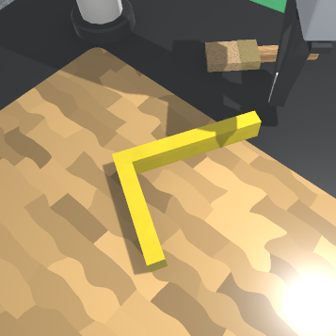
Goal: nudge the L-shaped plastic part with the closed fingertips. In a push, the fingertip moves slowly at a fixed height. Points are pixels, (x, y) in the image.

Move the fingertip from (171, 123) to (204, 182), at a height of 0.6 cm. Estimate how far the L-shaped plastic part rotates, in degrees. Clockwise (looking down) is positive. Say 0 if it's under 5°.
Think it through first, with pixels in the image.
In the image, it goes mostly down.
The center of mass is at (171, 170).
The push's line passes right of the center of mass.
Pushing down, right of the center of mass, turns it clockwise.
Answer: 33
